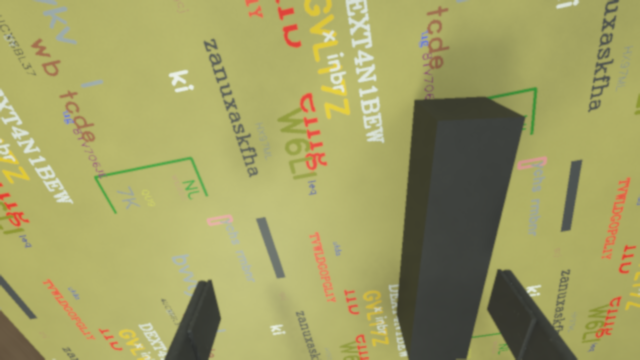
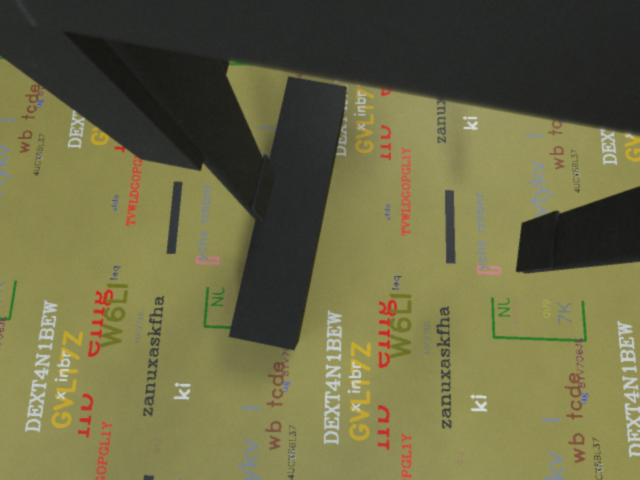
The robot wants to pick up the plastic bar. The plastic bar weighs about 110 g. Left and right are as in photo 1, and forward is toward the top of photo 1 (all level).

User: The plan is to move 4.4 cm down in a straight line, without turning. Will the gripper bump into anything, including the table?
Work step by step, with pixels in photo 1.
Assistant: Path of the gripper's tip: [353, 294] to [344, 227]
Height above the table: 4.8 cm to 0.4 cm
After 1.8 cm, a finger hits the plastic bar at [476, 239].
Answer: Yes.
